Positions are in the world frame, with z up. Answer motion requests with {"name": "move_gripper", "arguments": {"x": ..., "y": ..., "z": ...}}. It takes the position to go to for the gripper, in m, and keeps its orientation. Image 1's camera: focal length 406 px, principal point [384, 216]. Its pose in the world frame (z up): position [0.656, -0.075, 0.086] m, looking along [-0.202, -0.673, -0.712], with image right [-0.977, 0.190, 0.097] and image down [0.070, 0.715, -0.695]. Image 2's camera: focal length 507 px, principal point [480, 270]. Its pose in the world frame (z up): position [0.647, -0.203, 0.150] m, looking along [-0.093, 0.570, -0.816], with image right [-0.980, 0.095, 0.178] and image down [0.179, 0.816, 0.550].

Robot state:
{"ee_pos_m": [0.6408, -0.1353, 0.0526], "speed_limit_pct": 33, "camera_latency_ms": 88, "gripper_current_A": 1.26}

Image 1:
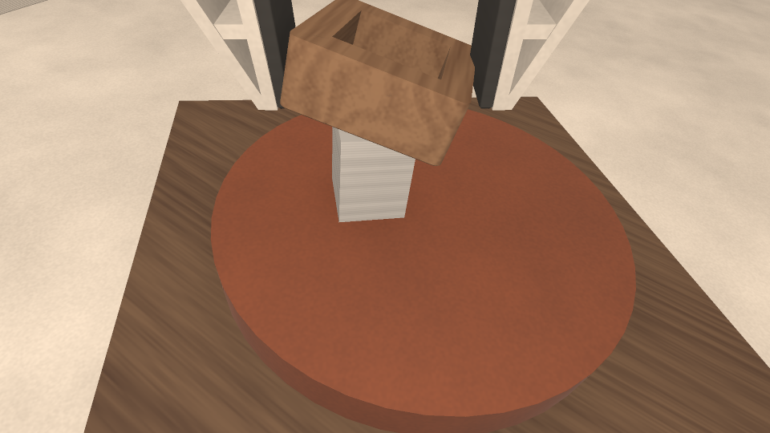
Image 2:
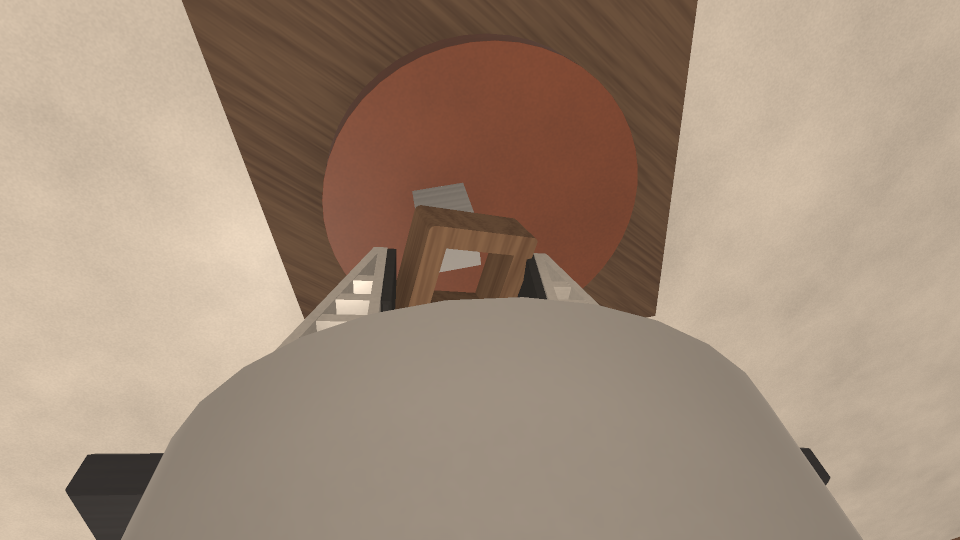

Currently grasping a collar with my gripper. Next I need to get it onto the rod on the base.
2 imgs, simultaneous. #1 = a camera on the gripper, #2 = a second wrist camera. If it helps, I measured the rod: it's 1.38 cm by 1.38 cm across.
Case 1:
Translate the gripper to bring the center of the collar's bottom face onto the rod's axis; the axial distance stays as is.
{"name": "move_gripper", "arguments": {"x": 0.6409, "y": -0.1370, "z": 0.0526}}
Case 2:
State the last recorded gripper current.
1.26 A
